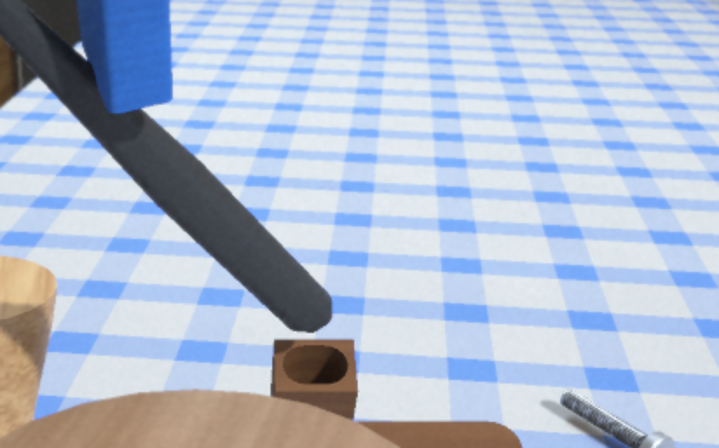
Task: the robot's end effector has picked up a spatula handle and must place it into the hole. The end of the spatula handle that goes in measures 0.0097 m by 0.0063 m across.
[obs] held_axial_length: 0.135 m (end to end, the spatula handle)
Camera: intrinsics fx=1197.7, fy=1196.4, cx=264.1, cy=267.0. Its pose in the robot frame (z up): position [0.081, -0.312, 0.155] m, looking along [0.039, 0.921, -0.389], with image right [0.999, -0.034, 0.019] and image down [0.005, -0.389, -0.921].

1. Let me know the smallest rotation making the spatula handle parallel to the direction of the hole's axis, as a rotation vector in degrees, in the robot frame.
[-6, 28, 14]
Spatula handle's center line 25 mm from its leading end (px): [251, 254]

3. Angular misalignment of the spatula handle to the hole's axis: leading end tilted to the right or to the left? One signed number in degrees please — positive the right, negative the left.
29.7

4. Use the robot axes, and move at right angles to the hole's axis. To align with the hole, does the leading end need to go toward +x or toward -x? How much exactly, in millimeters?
0.0 mm
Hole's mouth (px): [315, 364]
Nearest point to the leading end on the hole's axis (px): [319, 329]

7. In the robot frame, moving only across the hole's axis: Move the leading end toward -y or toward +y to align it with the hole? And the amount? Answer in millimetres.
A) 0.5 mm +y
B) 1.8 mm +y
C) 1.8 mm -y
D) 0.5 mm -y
C
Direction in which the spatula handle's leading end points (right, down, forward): [0.48, 0.48, 0.73]

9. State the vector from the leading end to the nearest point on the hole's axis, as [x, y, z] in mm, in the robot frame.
[0.0, -1.8, -0.9]
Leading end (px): [318, 320]

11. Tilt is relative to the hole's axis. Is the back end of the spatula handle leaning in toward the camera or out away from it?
toward

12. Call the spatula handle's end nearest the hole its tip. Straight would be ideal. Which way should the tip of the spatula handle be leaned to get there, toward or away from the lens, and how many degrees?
Toward the lens, 11.4°

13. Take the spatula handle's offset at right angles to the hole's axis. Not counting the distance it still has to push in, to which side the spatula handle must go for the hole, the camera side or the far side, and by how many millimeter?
To the camera side, 1.9 mm.

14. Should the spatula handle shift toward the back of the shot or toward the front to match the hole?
Toward the front

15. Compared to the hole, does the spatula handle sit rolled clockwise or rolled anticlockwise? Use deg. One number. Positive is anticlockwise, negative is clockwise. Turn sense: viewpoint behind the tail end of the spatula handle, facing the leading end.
18.3

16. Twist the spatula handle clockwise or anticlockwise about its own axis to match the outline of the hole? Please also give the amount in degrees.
18.3° clockwise

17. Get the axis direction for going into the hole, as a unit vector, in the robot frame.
[0.00, 0.45, -0.89]
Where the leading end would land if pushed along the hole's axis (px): [314, 356]
